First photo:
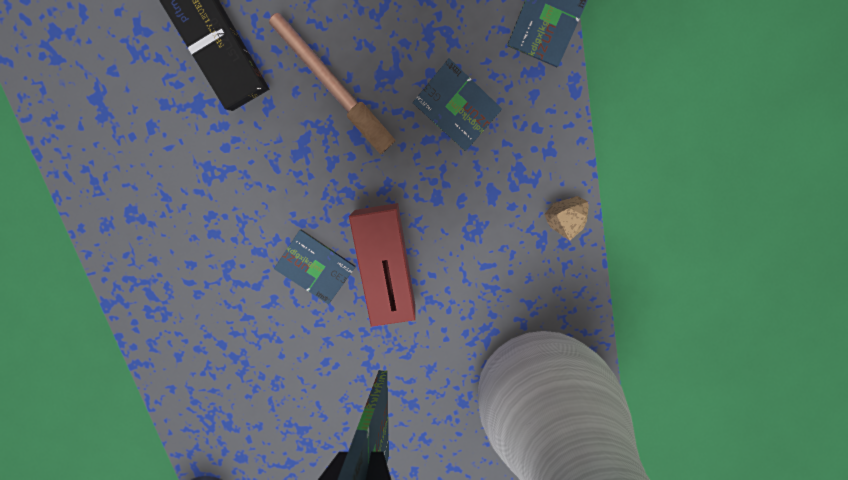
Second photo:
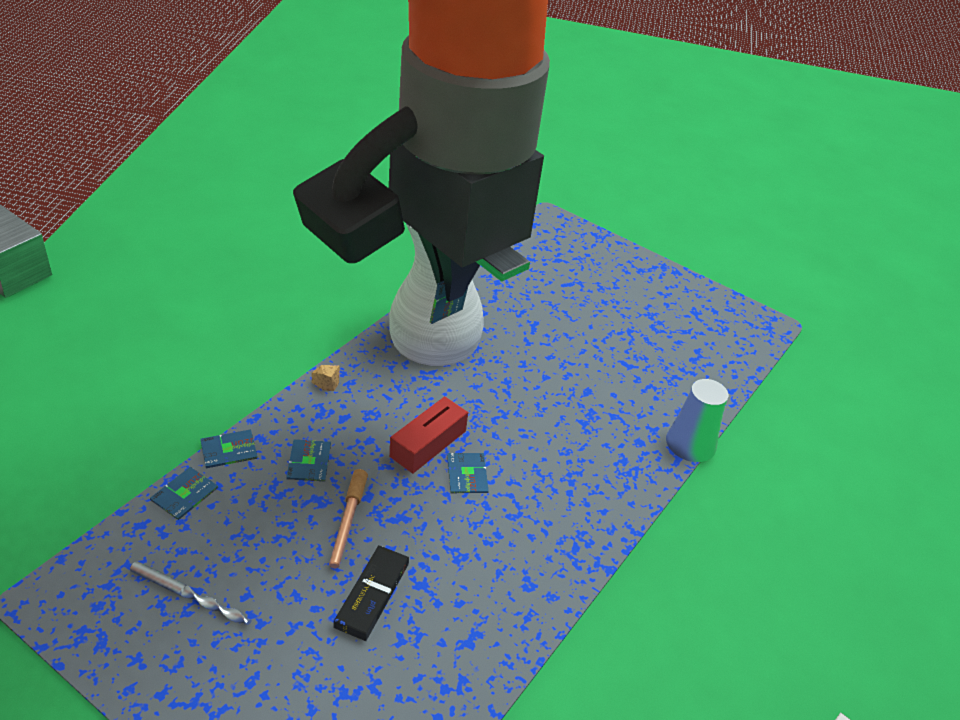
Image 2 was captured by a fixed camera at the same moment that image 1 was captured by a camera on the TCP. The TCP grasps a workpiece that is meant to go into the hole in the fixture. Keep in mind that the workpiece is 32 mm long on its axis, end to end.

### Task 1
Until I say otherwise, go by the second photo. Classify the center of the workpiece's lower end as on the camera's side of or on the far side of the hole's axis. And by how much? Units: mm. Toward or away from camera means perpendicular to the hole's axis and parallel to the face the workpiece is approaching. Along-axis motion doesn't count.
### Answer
Far side, 5 mm
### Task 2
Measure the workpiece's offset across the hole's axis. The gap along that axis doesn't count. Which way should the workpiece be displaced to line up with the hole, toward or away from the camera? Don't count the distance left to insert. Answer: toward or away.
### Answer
toward
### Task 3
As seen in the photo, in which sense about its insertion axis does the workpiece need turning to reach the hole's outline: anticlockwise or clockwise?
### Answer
anticlockwise
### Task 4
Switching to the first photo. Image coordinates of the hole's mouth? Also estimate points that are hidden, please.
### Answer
(389, 286)
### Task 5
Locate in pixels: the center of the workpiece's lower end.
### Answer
(384, 413)
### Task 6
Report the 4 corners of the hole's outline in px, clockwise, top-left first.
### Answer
(381, 260), (387, 259), (396, 310), (391, 311)
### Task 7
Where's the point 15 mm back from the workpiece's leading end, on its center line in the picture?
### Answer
(369, 462)
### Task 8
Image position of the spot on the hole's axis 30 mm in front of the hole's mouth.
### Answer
(384, 313)
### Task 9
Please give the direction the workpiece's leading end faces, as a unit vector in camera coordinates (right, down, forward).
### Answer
[0.13, -0.25, 0.96]
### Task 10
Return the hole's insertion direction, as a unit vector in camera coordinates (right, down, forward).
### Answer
[0.00, -0.24, 0.97]
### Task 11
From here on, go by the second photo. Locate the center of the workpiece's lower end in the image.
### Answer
(446, 316)
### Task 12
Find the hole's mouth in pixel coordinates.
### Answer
(436, 416)
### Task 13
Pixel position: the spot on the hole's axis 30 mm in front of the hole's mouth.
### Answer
(439, 383)
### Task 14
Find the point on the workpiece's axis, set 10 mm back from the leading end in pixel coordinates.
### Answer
(448, 304)
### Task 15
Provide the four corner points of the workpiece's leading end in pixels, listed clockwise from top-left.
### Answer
(429, 322), (460, 307), (462, 310), (431, 324)
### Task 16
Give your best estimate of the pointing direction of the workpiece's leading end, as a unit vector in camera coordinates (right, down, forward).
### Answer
[-0.19, 0.66, 0.73]
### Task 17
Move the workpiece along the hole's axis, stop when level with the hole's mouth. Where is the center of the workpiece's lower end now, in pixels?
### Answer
(436, 411)
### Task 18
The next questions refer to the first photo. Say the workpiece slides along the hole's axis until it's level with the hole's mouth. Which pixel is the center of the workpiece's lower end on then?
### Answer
(397, 293)
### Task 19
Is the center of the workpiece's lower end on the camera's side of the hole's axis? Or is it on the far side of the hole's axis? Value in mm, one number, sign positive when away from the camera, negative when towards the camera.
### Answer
3
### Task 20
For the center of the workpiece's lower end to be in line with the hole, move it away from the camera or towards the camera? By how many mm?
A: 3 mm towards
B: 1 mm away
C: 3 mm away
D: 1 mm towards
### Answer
A
